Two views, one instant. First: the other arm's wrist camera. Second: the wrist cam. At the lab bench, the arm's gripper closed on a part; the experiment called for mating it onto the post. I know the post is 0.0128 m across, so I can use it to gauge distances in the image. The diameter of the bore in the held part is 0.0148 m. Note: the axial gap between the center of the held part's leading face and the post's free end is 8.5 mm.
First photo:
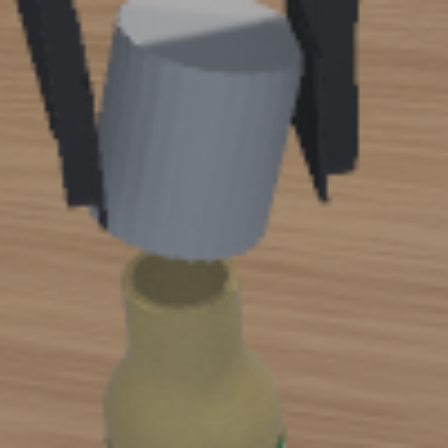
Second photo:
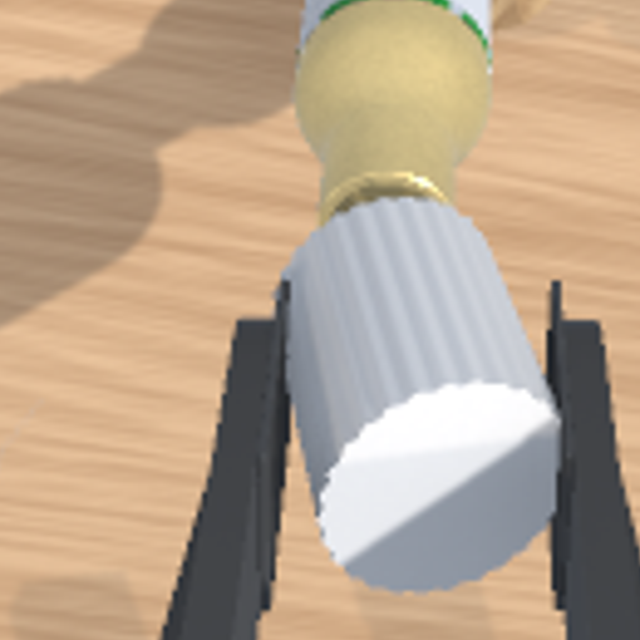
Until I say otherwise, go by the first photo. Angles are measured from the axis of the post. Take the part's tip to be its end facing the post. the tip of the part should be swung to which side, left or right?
right
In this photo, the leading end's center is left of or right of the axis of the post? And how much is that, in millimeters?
Right, 0.1 mm
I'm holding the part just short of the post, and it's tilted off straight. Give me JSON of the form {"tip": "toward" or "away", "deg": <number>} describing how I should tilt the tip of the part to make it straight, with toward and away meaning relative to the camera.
{"tip": "away", "deg": 5}
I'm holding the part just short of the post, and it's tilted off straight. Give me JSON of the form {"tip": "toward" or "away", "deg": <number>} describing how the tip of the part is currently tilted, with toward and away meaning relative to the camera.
{"tip": "toward", "deg": 5}
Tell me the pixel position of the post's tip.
(179, 275)
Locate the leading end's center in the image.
(174, 211)
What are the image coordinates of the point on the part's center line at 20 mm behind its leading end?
(207, 48)
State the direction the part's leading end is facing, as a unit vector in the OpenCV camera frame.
[-0.06, 0.87, 0.49]
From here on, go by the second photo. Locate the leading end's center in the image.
(384, 292)
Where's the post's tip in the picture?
(386, 229)
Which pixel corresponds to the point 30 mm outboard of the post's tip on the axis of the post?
(371, 512)
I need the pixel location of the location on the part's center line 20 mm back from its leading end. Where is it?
(441, 468)
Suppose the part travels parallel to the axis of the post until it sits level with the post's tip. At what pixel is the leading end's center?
(388, 223)
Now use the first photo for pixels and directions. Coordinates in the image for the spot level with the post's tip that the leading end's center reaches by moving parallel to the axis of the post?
(180, 272)
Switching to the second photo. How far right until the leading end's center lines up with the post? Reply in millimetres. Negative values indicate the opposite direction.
-0.2
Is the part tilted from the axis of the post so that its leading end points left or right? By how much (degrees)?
Left, 14°
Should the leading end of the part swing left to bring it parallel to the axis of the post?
No
